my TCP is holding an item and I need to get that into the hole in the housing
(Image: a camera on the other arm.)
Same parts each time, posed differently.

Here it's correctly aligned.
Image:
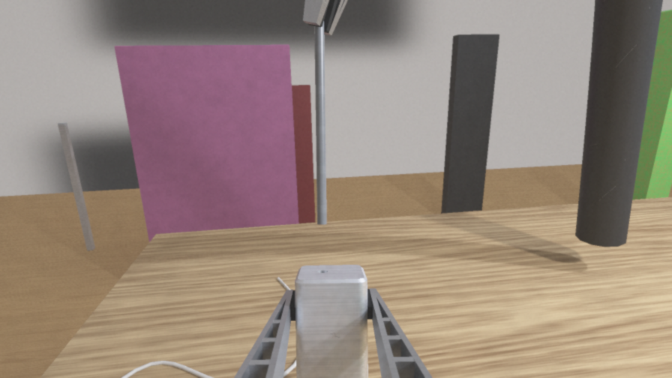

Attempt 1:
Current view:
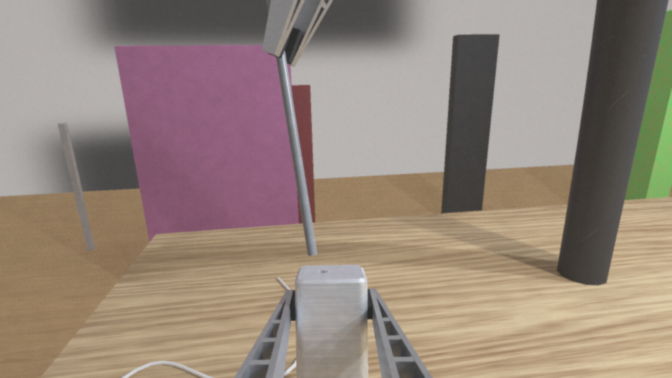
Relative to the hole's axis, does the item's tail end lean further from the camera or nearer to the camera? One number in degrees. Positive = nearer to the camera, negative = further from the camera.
1
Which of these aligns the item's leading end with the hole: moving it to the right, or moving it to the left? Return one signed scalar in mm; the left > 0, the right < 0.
-4.4

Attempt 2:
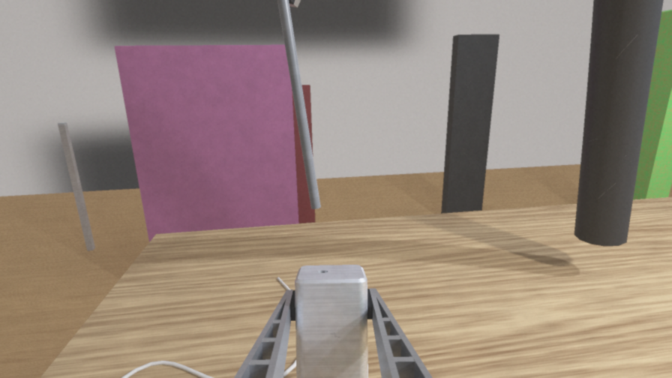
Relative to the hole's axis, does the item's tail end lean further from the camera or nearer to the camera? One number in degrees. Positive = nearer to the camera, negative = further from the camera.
12
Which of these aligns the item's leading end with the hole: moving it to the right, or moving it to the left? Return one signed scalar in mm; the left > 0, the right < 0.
-2.5

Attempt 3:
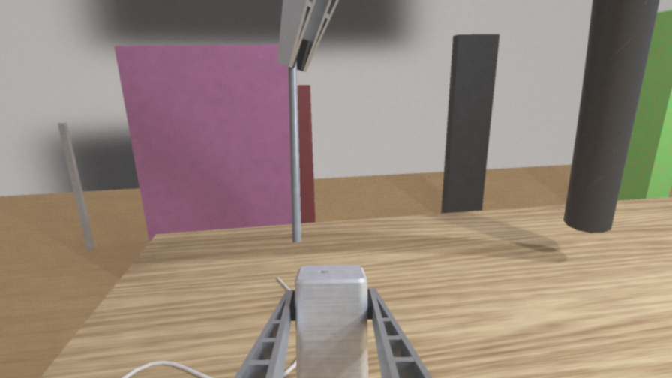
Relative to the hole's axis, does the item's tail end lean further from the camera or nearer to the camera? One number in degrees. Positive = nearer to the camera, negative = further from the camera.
-7
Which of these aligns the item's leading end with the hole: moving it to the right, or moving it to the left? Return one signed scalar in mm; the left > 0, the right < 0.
-11.6

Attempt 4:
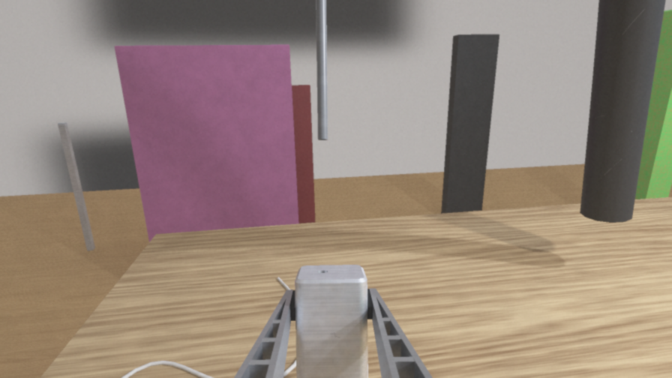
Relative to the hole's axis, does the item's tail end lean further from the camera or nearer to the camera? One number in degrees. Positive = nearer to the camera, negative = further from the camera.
0
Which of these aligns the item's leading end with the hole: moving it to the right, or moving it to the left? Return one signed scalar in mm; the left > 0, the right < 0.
0.9

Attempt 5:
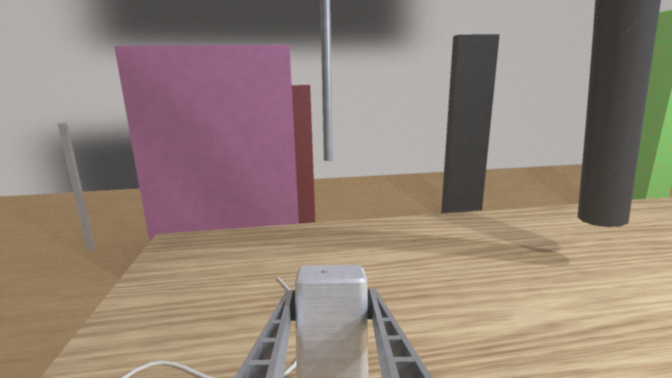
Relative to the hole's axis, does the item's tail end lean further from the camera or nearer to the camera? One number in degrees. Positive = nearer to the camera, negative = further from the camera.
0
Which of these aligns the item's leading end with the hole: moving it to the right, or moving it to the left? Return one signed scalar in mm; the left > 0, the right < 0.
3.3
